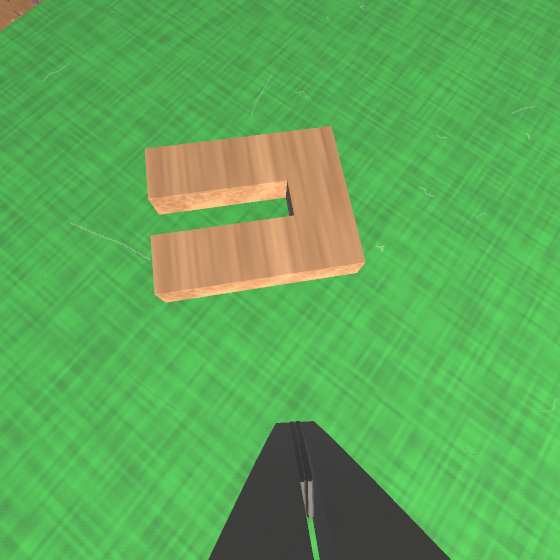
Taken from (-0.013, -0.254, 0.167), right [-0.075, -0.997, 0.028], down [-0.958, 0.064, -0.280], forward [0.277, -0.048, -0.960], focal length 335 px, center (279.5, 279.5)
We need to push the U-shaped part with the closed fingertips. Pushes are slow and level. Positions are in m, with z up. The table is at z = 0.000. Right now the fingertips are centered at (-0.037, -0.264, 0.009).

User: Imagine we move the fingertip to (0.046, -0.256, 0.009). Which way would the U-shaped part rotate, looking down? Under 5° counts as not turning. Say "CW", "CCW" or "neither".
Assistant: neither

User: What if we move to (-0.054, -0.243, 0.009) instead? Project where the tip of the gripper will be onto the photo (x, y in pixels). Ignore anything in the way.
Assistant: (248, 482)

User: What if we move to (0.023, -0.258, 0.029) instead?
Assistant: (271, 290)

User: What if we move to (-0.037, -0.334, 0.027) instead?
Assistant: (476, 427)

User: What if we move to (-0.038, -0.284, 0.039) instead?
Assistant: (359, 446)
